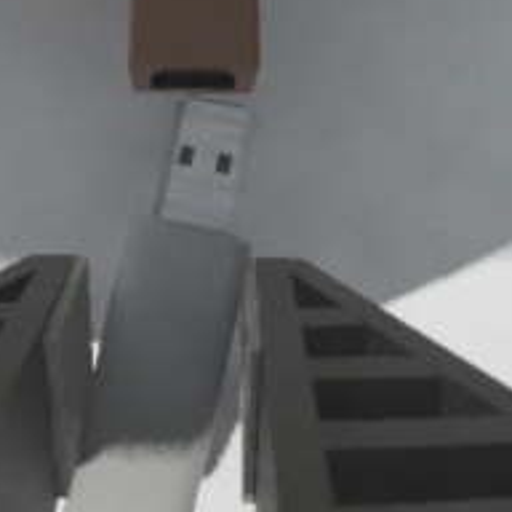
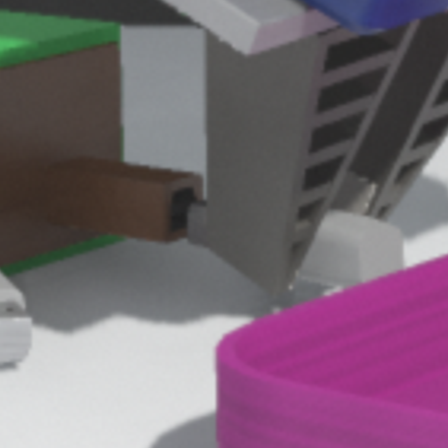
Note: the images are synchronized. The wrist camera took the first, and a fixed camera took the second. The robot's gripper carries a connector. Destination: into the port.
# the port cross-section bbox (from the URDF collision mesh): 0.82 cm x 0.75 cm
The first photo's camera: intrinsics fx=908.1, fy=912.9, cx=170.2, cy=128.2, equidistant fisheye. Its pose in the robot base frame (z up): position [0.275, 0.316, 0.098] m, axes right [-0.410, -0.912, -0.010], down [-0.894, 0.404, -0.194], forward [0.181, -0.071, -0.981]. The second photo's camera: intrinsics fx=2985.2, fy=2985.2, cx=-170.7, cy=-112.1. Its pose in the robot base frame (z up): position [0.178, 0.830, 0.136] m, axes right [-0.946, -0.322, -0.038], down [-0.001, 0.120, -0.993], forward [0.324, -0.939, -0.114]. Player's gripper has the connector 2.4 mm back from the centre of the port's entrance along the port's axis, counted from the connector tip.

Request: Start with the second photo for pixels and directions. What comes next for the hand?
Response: Swing the connector's back end 2° up in the image and 11° farther from the camera, pivoting on its tip. Roll it 3° clockwise, as seen from its back end. Shift the connector 1.4 mm up in the image and 2.9 mm closer to the camera. Then push it straight in.
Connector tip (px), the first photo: (217, 109)
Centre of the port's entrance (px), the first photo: (193, 79)
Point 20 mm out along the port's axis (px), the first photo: (190, 293)
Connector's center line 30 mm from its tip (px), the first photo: (150, 419)
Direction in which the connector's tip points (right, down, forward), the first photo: [0.21, -0.95, 0.21]
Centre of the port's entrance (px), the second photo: (183, 208)
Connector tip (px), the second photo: (202, 219)
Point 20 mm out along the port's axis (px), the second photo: (273, 222)
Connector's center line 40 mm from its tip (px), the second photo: (359, 253)
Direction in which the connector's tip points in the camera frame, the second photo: [-0.57, -0.05, 0.82]
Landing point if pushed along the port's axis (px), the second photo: (191, 217)
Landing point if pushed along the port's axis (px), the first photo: (217, 85)
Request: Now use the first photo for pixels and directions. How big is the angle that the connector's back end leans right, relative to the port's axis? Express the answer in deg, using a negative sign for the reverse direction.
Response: -11
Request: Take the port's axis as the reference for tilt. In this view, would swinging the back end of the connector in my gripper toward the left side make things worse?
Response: Yes
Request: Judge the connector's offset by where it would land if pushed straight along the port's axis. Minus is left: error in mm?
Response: 2.4 mm
